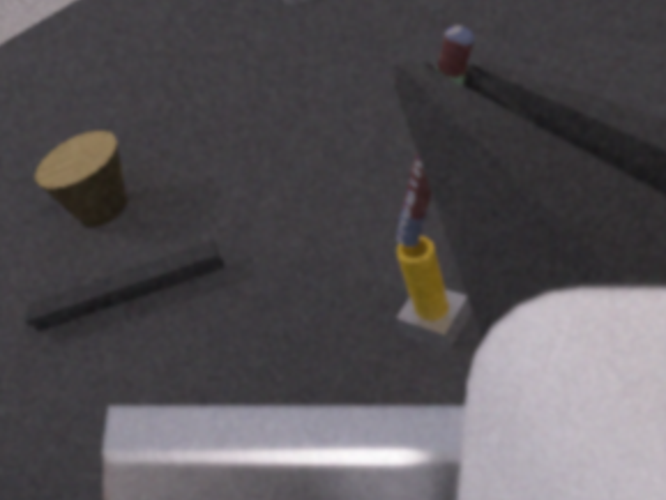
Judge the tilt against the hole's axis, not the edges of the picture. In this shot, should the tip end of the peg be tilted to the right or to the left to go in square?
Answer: It should be tilted to the right.
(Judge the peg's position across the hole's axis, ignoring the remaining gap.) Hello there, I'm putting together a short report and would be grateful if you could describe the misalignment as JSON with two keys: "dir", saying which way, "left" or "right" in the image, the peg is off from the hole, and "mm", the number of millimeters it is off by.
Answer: {"dir": "left", "mm": 1}
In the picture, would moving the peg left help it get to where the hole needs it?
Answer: No
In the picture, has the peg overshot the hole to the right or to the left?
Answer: It has overshot to the left.
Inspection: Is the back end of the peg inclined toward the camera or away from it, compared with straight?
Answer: The back end is inclined 11° toward the camera.
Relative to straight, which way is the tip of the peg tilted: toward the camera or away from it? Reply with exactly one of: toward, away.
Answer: away
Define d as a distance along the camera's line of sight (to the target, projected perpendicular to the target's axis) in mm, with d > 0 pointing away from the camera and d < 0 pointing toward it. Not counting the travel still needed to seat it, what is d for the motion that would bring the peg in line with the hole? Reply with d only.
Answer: 5
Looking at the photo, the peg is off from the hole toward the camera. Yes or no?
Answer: Yes
